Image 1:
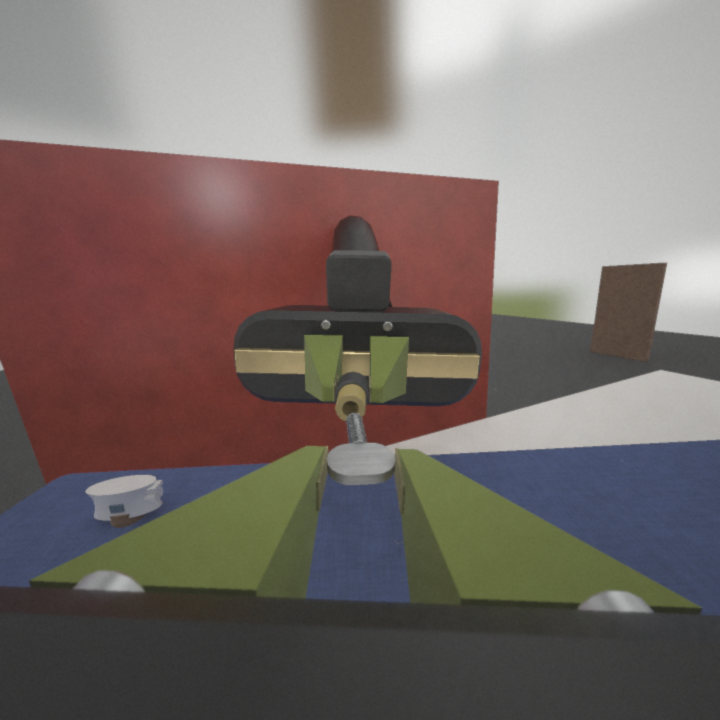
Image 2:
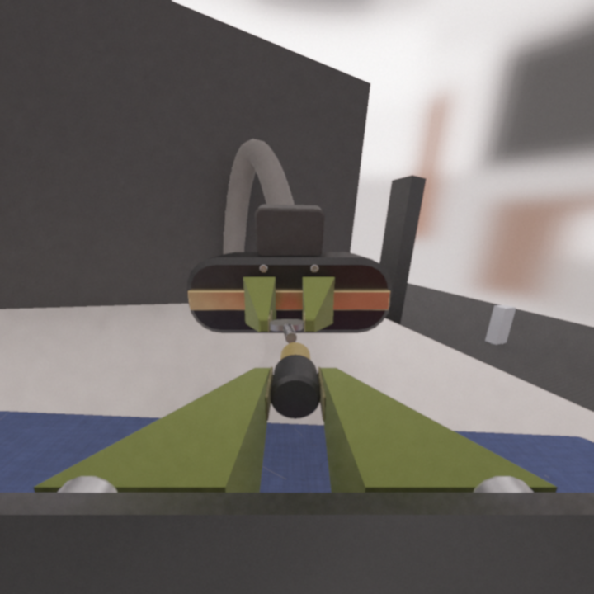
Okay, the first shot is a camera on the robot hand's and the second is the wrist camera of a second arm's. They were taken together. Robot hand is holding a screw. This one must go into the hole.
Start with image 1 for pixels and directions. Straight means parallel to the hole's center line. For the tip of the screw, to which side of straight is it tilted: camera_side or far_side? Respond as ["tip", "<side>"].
["tip", "camera_side"]
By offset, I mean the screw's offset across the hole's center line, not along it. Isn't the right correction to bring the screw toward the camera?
No
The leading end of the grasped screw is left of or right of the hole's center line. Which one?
right
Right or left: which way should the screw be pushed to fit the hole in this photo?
It should be pushed to the left.
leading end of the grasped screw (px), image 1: [354, 419]
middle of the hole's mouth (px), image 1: [350, 408]
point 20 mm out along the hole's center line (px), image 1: [347, 437]
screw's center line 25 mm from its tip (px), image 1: [363, 477]
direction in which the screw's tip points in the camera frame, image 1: [-0.10, -0.33, 0.94]
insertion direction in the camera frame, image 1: [0.02, -0.23, 0.97]
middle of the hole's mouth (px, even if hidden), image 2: [295, 355]
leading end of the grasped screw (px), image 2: [291, 338]
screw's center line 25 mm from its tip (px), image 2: [285, 322]
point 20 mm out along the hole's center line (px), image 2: [295, 333]
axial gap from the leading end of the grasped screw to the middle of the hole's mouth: 11.4 mm
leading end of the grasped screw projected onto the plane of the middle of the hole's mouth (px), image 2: [290, 351]
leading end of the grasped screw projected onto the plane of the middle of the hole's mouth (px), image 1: [355, 404]
